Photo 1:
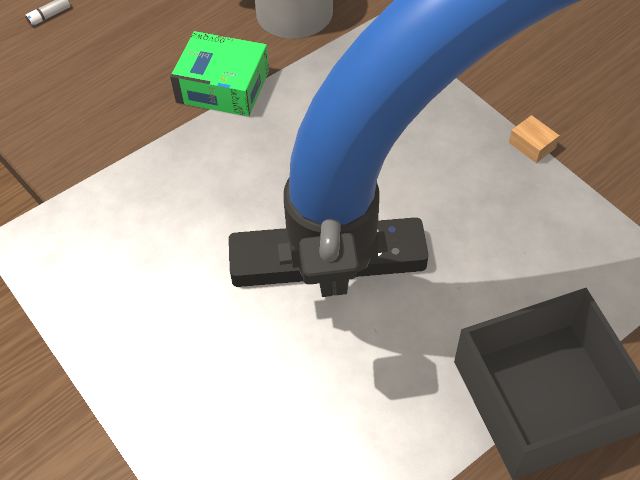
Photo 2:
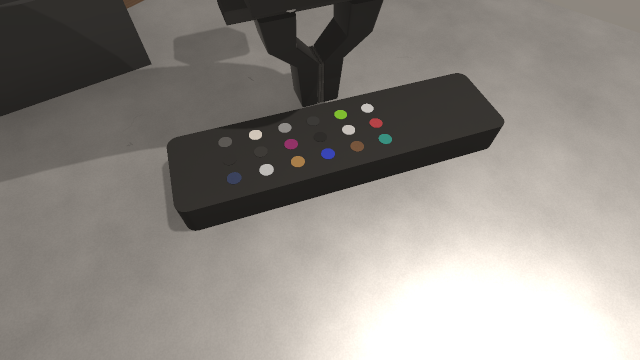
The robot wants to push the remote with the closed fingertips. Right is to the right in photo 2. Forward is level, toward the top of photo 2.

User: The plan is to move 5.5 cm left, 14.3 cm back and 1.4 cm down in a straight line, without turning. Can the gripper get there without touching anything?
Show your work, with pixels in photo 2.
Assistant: Path of the gripper's tip: (315, 93) to (178, 358)
Height above the table: 1.2 cm to -0.2 cm
After 1.0 cm, a finger hits the remote at (296, 110).
Answer: No
